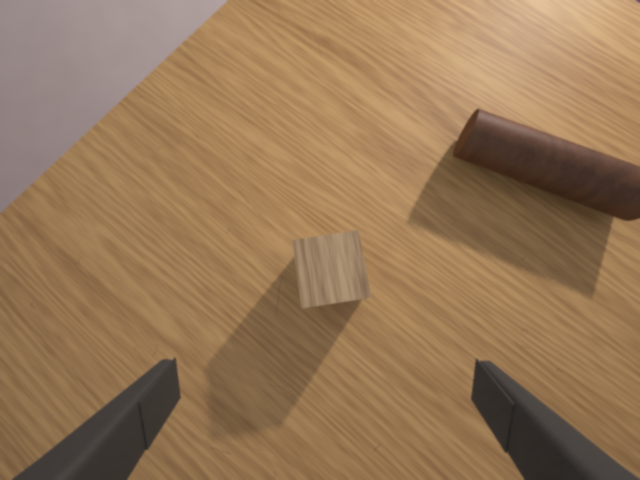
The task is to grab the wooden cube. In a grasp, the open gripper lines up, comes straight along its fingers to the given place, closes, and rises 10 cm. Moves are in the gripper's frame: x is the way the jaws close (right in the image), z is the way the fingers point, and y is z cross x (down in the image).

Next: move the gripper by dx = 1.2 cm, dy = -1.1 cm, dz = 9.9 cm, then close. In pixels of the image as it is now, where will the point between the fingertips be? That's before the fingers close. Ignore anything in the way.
(341, 265)

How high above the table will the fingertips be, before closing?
1.7 cm

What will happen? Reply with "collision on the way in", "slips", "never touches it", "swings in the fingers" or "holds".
holds
